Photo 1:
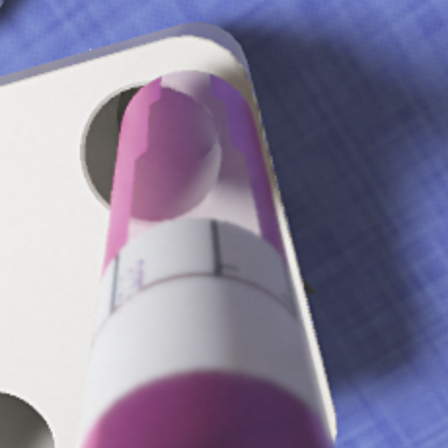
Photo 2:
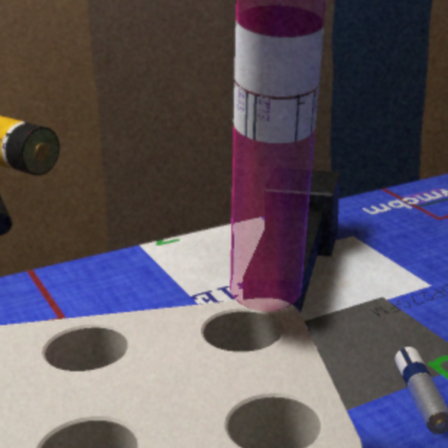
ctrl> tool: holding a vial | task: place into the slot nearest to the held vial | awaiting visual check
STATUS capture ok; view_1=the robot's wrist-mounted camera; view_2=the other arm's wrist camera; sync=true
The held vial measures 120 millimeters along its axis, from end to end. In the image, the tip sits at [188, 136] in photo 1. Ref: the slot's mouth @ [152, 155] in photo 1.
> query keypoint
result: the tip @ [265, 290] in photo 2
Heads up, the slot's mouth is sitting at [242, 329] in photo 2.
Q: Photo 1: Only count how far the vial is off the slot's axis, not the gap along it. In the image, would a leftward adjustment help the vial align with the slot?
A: Yes
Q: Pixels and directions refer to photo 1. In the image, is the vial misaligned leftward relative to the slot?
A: No
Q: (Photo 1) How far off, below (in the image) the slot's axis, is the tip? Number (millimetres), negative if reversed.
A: -5
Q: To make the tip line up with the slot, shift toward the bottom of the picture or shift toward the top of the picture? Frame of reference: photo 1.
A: Down
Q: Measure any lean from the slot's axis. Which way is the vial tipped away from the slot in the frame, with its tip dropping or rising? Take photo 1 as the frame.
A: rising
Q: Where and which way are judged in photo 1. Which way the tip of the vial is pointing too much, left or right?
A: It points too much to the left.
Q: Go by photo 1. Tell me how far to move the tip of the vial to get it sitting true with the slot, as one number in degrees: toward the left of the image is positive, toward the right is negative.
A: -3.2°
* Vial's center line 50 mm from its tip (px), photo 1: [195, 272]
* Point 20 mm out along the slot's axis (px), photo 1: [142, 177]
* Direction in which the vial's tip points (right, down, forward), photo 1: [-0.04, -0.51, 0.86]
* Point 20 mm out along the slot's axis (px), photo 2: [241, 272]
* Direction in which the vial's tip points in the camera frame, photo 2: [-0.06, 0.84, 0.55]
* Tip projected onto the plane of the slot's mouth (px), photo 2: [265, 321]
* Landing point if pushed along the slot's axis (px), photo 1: [191, 126]
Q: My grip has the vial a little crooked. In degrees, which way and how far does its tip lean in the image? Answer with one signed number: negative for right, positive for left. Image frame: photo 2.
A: 2.3°
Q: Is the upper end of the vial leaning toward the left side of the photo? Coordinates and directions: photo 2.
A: No
